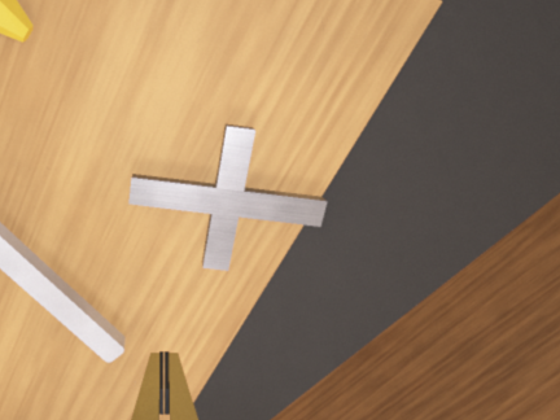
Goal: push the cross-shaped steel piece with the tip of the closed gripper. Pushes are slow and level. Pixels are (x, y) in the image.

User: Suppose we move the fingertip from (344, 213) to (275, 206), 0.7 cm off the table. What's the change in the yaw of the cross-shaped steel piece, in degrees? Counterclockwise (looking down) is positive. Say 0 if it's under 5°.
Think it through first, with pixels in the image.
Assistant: In the image, it goes mostly left.
The center of mass is at (226, 200).
The push's line passes through the center of mass.
Pushing left, through the center of mass, slides it with almost no turn.
Answer: 0
